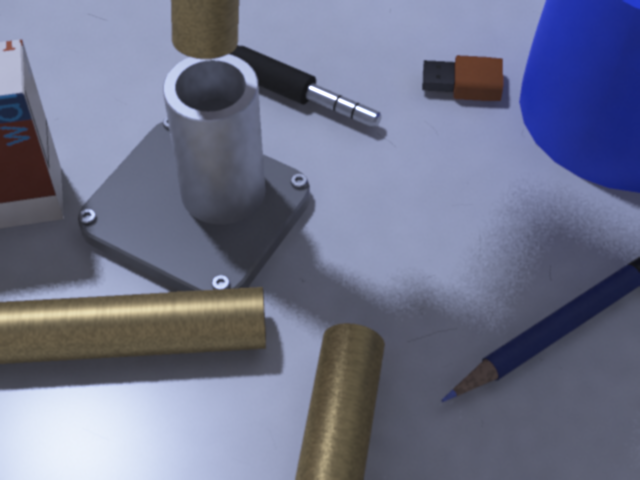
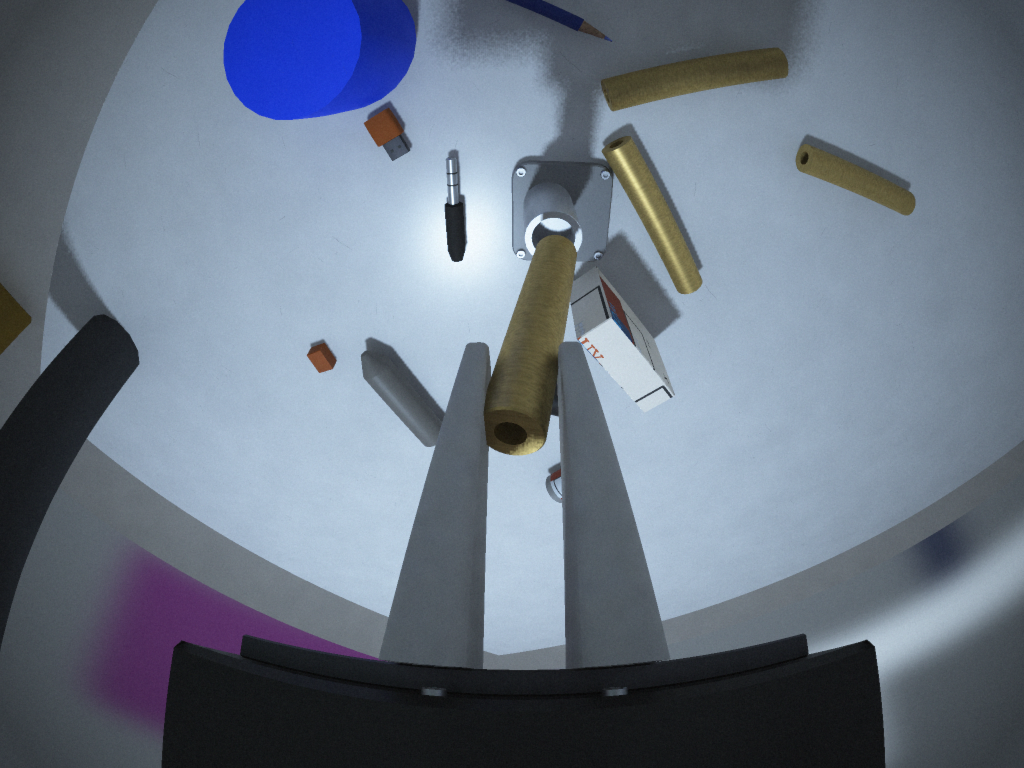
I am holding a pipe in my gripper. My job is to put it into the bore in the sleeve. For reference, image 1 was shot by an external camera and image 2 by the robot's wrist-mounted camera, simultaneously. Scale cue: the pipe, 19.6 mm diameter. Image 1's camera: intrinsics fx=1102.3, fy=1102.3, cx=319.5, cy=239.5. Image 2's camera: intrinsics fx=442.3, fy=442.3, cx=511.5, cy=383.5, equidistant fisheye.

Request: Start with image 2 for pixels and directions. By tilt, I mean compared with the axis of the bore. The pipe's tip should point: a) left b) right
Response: a
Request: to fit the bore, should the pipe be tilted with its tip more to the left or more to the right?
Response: left
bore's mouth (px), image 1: (210, 85)
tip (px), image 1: (205, 39)
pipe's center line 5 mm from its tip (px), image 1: (205, 25)
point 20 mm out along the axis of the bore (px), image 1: (204, 37)
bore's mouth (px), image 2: (553, 238)
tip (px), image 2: (555, 254)
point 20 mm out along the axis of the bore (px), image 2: (556, 254)
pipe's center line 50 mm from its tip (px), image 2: (541, 311)
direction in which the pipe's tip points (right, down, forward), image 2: [0.19, -0.66, 0.72]
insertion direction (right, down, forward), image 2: [0.02, -0.67, 0.74]
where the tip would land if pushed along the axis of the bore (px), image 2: (553, 238)
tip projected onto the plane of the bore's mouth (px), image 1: (210, 85)
